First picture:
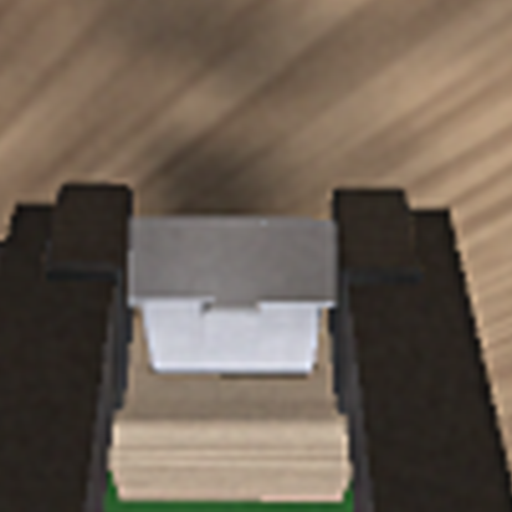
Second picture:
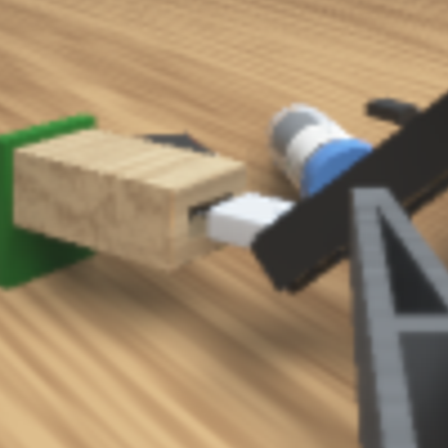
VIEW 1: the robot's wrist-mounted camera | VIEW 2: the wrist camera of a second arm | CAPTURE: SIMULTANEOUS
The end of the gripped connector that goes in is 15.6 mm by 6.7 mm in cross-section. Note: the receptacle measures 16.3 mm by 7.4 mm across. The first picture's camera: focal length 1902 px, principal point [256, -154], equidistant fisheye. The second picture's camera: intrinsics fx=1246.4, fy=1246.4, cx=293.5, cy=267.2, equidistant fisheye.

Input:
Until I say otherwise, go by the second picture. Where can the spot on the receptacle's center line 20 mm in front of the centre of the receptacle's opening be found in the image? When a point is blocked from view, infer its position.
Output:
[287, 236]

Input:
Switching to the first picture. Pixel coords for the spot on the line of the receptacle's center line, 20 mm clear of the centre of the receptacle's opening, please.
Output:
[233, 286]

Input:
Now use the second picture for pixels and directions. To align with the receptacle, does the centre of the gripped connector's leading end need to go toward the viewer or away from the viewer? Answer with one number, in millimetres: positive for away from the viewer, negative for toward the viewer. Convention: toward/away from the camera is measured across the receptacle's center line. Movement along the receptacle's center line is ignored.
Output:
0.4

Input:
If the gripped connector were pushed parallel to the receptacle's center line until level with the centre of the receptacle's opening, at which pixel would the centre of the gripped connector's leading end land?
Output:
[210, 210]

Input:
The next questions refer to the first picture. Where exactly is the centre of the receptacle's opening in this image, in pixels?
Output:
[232, 339]

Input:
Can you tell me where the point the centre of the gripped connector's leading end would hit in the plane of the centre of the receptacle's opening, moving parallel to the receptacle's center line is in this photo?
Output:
[232, 350]

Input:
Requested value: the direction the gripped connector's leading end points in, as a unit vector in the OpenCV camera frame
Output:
[-0.01, 0.48, 0.88]

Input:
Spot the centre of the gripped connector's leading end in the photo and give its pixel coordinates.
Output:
[232, 338]

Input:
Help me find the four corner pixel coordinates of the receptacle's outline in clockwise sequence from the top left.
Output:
[151, 302], [314, 304], [314, 375], [150, 373]

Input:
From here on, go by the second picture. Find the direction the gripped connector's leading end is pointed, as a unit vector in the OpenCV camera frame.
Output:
[-0.85, -0.22, 0.48]

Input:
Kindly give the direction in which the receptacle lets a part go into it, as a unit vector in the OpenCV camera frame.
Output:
[-0.84, -0.23, 0.49]

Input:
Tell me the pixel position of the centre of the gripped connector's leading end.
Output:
[228, 215]

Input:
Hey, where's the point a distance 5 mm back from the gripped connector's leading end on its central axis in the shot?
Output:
[248, 220]

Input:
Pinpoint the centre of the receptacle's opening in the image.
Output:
[210, 215]

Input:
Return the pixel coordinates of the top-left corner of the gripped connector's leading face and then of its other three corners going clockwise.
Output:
[207, 209], [249, 192], [248, 221], [207, 239]

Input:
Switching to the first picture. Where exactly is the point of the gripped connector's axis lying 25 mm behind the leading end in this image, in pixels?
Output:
[231, 270]

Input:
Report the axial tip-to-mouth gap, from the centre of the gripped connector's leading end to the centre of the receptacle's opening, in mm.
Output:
4.8 mm

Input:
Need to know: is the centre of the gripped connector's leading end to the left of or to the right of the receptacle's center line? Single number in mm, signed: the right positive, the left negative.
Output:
0.0
